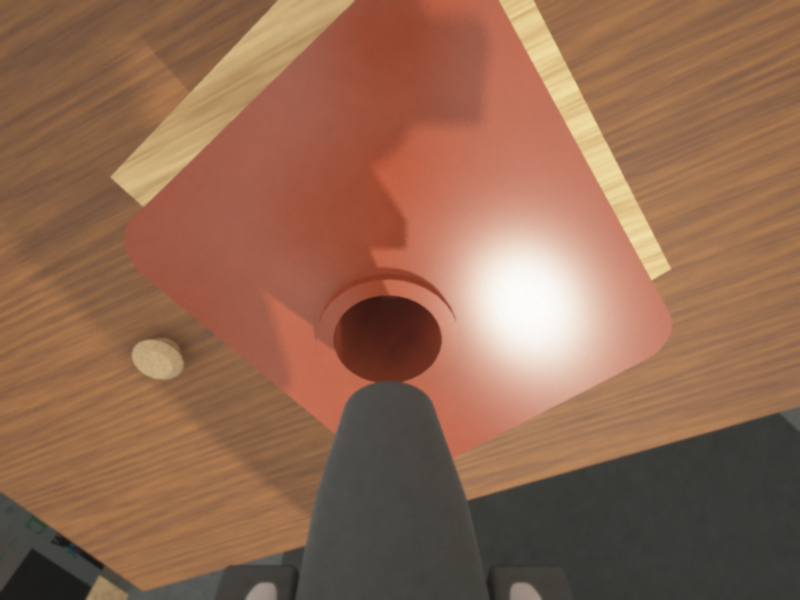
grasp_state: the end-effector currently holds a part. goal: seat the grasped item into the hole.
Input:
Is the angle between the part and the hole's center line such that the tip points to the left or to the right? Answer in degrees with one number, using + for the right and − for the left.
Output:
-1

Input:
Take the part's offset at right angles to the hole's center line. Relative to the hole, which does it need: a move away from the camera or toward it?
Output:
toward

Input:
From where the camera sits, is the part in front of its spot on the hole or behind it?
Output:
behind
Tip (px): [389, 415]
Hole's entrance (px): [387, 342]
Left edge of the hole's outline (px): [333, 342]
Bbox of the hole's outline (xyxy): [333, 295, 441, 383]
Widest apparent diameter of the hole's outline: 108 px
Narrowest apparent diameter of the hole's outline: 88 px
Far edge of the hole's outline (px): [387, 383]
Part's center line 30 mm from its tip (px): [391, 563]
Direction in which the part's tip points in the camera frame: [-0.02, -0.51, 0.86]
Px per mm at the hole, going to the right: 4.1
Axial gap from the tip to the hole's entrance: 18.6 mm
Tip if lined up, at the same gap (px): [387, 395]
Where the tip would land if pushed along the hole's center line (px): [389, 360]
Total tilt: 1°
